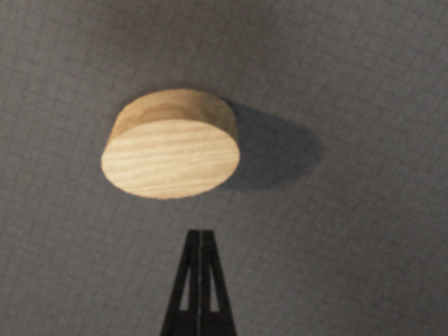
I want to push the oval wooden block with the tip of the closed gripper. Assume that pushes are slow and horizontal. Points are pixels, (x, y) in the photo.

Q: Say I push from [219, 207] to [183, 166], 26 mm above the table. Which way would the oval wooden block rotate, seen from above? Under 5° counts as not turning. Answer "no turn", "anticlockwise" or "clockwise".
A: no turn
